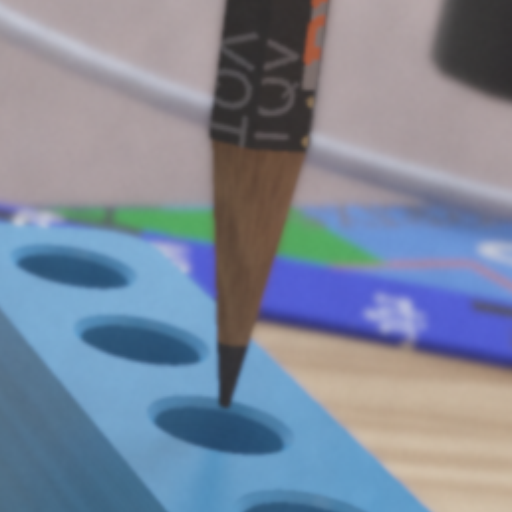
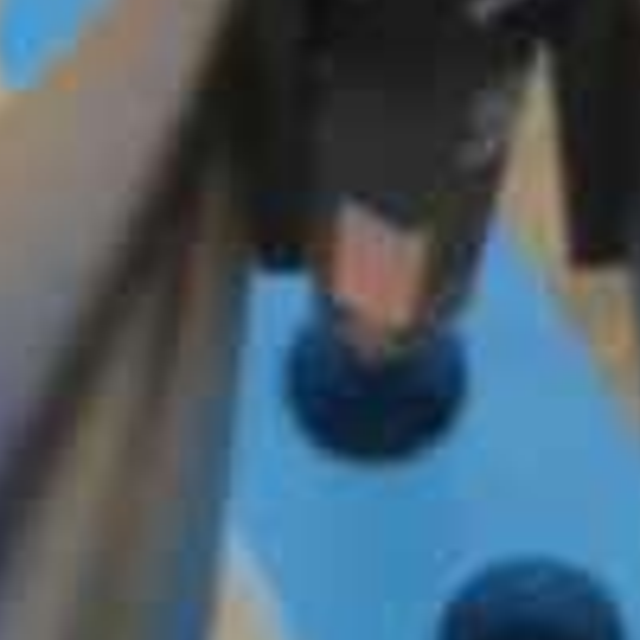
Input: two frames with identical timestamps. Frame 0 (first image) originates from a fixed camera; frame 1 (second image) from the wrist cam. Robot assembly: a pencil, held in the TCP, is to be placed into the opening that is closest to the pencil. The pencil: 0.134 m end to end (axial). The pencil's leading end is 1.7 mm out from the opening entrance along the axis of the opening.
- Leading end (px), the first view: [224, 406]
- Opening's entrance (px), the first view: [220, 424]
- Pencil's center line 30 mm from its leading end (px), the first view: [271, 53]
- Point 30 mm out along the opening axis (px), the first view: [291, 83]
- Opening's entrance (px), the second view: [375, 372]
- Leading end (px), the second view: [374, 360]
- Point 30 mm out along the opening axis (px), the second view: [352, 196]
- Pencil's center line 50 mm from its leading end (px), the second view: [414, 109]
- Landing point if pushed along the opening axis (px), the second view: [375, 368]
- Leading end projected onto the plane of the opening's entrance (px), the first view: [220, 425]
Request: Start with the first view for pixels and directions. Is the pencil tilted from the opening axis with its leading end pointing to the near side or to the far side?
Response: Near side
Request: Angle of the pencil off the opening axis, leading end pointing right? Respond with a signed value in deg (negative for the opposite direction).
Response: 4.1
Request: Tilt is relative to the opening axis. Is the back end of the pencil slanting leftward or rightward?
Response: It slants leftward.
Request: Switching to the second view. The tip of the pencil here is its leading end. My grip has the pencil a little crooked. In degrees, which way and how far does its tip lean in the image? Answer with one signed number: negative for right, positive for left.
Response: 3.6°
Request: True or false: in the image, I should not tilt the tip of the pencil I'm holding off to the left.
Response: True
